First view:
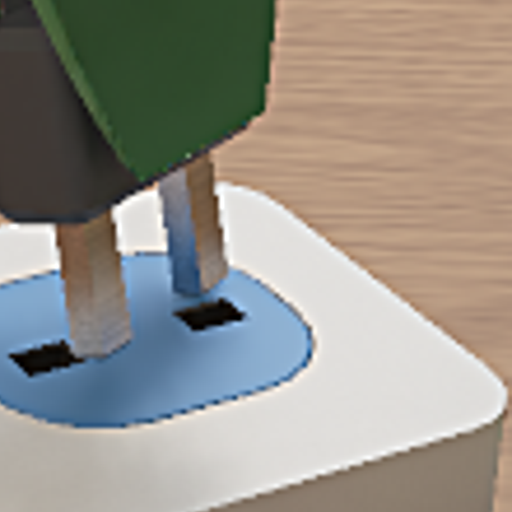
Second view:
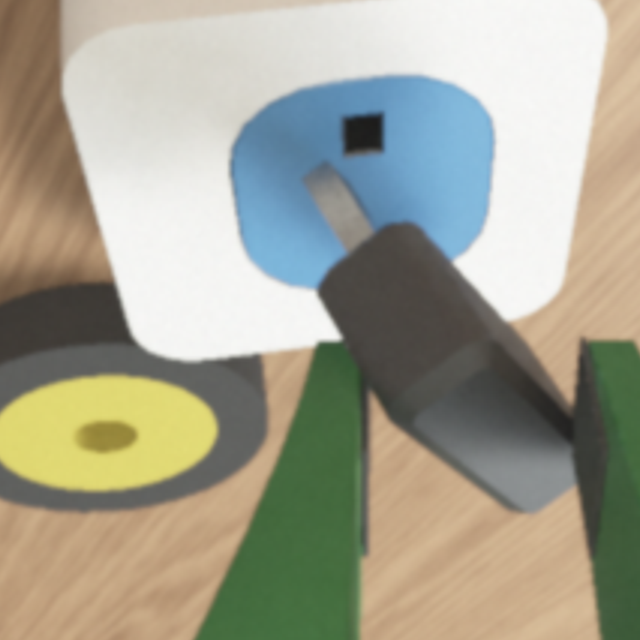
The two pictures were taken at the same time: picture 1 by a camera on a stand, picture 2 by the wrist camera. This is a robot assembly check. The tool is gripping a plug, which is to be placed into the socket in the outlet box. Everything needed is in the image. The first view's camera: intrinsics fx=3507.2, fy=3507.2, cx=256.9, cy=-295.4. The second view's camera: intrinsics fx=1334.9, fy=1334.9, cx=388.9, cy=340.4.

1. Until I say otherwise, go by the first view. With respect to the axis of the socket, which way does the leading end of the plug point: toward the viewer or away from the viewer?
toward
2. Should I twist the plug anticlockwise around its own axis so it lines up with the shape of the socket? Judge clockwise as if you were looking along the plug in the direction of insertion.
no
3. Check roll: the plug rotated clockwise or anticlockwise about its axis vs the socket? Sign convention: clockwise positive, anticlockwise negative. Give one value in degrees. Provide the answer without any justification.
-27
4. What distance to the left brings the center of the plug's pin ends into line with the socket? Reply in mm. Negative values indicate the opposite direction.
2.6
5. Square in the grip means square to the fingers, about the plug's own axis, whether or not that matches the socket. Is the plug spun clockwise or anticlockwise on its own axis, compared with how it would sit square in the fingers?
anticlockwise
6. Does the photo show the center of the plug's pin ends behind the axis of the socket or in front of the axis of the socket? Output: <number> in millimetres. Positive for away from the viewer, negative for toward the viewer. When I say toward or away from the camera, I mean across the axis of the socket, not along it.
1.4
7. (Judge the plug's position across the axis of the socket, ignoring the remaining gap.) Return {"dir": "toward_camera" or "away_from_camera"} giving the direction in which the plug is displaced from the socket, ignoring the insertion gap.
{"dir": "away_from_camera"}
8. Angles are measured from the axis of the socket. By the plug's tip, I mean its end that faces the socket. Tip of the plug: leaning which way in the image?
Right
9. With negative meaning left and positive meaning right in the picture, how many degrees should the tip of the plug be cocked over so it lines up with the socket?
-13°
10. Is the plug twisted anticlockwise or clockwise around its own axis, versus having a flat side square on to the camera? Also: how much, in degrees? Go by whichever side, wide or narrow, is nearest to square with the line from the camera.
clockwise, 34 degrees
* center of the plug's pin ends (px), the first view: (154, 318)
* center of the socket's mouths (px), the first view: (129, 336)
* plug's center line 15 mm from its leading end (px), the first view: (135, 192)
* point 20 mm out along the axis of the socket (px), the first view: (142, 180)
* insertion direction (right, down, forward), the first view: [-0.08, 0.94, 0.34]
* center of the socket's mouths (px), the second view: (364, 193)
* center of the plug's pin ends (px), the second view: (364, 218)
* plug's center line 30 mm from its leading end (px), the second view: (473, 388)
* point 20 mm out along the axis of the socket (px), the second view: (387, 320)
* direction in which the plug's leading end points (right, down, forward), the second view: [-0.44, -0.71, 0.55]
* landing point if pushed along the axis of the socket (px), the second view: (362, 208)
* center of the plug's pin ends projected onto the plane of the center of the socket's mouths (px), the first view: (153, 331)
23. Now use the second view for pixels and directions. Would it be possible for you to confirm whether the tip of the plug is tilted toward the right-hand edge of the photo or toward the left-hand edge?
It is tilted toward the left-hand edge.
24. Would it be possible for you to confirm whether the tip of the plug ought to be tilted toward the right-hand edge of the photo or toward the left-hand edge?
It ought to be tilted toward the right-hand edge.
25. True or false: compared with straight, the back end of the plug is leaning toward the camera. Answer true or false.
true
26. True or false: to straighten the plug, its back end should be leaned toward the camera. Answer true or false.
false
